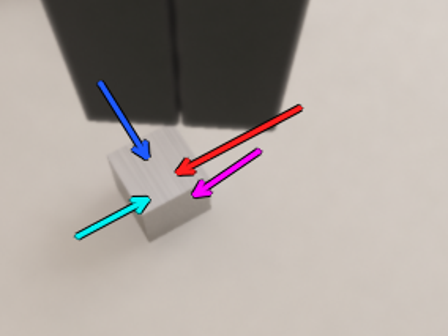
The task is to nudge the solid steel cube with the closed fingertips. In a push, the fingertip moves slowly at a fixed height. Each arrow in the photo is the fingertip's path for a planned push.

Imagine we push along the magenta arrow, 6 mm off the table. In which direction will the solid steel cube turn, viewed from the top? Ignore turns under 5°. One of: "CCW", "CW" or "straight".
CW

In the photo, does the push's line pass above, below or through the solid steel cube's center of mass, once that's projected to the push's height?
Below it

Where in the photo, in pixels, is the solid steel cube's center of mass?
(160, 183)

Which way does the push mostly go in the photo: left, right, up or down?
left

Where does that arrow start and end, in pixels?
From (258, 151) to (195, 194)
